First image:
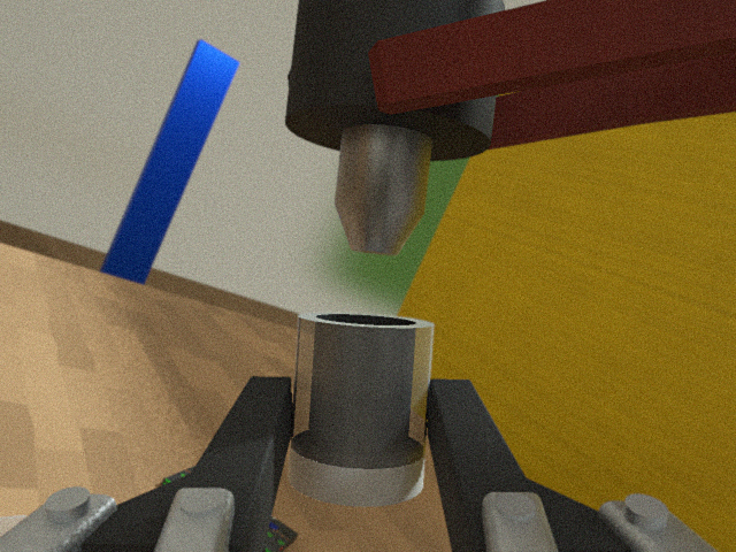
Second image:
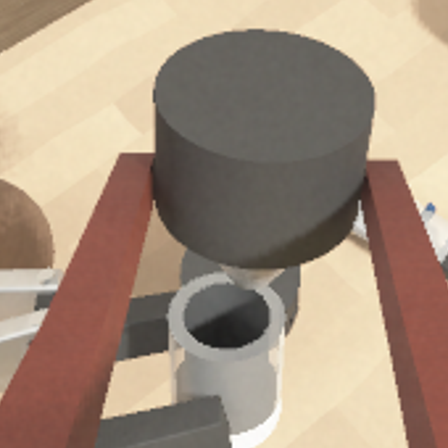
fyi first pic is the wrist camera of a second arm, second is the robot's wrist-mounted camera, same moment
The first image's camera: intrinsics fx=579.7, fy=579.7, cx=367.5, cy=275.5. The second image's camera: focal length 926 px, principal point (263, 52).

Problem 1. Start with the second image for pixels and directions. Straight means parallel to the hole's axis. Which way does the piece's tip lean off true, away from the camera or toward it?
Away
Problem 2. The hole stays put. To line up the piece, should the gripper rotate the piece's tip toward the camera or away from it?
Rotate the tip 2° toward the camera.
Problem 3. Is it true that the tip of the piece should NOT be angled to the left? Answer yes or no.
yes
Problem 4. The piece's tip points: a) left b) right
a
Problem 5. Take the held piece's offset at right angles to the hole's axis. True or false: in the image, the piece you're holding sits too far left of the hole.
False
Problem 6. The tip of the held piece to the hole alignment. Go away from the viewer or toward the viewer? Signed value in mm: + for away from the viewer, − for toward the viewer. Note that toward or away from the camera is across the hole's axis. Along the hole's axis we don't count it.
0.4
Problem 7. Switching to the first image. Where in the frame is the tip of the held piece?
(374, 252)
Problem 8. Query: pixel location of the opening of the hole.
(366, 319)
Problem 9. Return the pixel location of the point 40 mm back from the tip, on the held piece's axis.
(396, 52)
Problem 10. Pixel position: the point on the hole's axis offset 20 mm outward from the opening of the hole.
(373, 214)
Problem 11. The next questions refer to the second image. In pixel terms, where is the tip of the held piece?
(251, 273)
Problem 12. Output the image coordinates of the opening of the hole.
(226, 314)
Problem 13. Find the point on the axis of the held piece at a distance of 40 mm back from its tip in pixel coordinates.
(262, 125)
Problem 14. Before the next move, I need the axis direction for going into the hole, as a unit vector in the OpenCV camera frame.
[-0.03, 0.85, 0.52]
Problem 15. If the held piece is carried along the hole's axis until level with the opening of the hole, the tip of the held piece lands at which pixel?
(249, 316)
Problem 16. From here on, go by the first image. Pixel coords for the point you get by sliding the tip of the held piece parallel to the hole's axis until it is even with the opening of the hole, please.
(370, 317)
